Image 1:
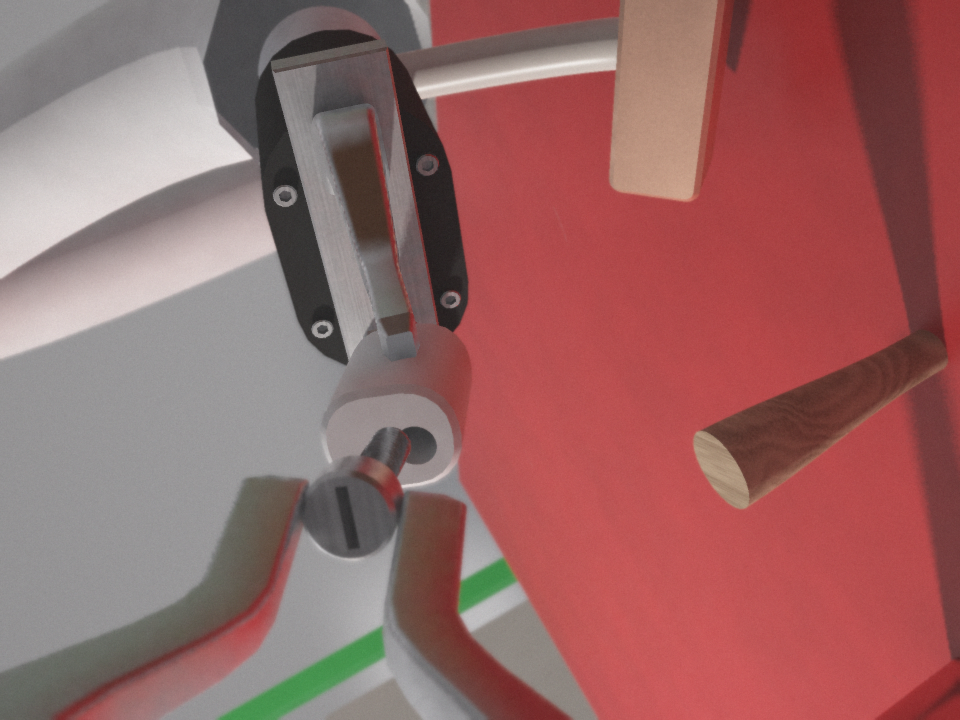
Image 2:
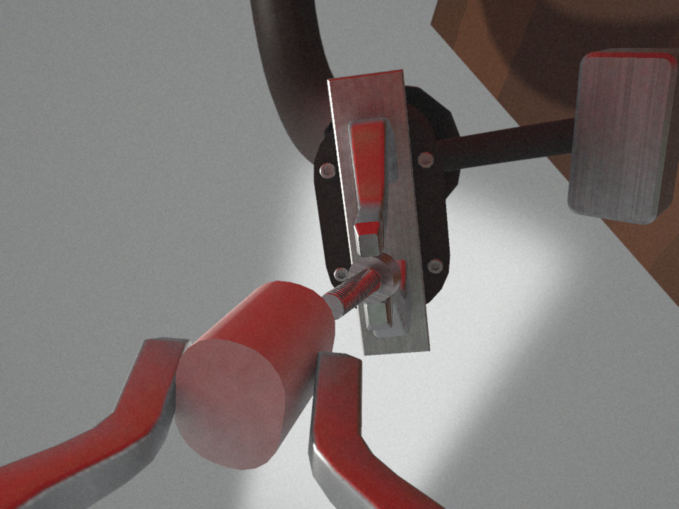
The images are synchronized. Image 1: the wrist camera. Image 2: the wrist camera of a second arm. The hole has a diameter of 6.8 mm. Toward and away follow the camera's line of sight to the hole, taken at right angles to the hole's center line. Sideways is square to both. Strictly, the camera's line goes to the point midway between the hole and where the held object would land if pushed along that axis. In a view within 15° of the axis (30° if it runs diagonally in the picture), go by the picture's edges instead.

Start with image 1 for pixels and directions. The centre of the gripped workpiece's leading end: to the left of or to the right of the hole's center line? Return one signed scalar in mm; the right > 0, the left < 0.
-3.5
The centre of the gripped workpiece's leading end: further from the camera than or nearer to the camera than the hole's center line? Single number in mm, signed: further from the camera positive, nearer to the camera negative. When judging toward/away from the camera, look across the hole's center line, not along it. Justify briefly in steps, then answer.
Image 1: tip at (391, 445), hole at (415, 445)
Image 2: tip at (330, 307), hole at (286, 314)
Let g be the gap along the axis, d the offset away from image 1's camera, and s the offset to the right in image 1
s ≈ -3.5 mm
In image 1 it looks 0.8 mm out along the axis: 0.48 g + 0.87 d + 0.02 s = 0.8
In image 2 it looks 7.3 mm out along the axis: 0.51 g - 0.72 d + 0.47 s = 7.3
Solving: g = 10.7 mm, d = -4.9 mm
So: -4.9
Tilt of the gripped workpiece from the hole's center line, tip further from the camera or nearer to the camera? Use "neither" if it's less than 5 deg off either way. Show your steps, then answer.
Tip at (391, 445)
20 mm back along its center line: (359, 497)
If it were straight, that would be at (368, 522)
The difference has a component of 20.0 px nearer to the camera
At about 6.89 px/mm, that's 20.0 / 6.89 = 2.9 mm
Its back end leans asin(2.9 / 20) = 8° that way, so its tip points further from the camera
So: Further
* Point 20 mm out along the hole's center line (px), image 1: (397, 515)
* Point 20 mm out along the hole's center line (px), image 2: (318, 280)
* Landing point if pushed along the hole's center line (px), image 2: (314, 327)
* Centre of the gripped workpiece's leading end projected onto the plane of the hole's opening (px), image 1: (401, 413)
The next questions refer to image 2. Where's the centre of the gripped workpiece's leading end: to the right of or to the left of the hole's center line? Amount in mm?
Right, 5.7 mm
